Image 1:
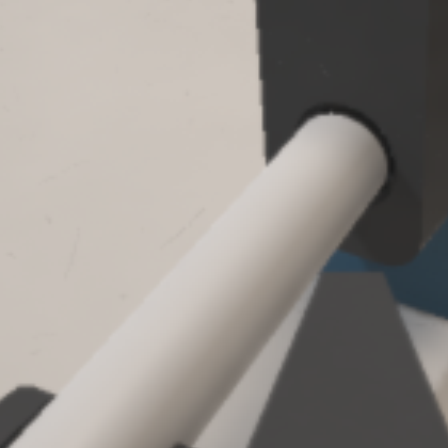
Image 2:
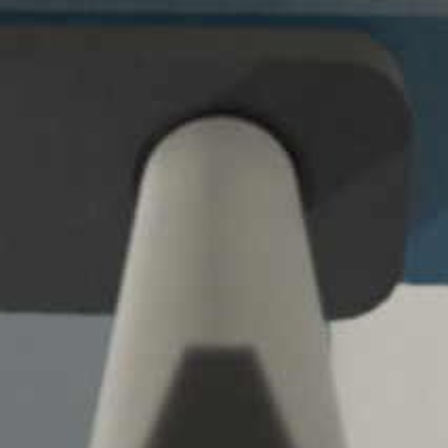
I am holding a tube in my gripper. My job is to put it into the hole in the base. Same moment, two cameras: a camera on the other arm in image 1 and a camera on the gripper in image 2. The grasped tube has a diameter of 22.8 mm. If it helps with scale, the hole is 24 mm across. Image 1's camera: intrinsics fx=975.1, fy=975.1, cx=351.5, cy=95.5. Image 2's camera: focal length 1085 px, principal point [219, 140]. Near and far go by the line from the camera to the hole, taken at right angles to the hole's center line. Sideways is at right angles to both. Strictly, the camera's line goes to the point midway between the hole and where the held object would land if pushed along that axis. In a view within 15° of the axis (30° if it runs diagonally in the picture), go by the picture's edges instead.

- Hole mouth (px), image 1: [344, 156]
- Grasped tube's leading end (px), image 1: [342, 156]
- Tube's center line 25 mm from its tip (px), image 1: [290, 219]
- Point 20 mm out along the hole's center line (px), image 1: [298, 199]
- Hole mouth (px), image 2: [222, 188]
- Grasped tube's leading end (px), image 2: [219, 190]
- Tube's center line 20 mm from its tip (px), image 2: [219, 243]
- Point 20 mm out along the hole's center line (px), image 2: [214, 249]
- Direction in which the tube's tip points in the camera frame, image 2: [0.00, -0.30, 0.95]
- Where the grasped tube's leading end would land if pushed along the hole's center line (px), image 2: [219, 187]
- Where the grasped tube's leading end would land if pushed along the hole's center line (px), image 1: [344, 154]
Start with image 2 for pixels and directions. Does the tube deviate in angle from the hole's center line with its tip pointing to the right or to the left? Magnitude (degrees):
3° left
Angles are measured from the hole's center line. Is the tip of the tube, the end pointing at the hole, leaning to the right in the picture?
No
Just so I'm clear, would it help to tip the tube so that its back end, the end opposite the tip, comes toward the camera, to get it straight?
No
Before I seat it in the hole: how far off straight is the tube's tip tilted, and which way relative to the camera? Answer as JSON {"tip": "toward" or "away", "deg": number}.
{"tip": "away", "deg": 4}
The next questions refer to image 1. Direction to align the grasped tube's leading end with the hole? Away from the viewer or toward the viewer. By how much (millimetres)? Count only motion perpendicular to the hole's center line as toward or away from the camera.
0.4 mm away
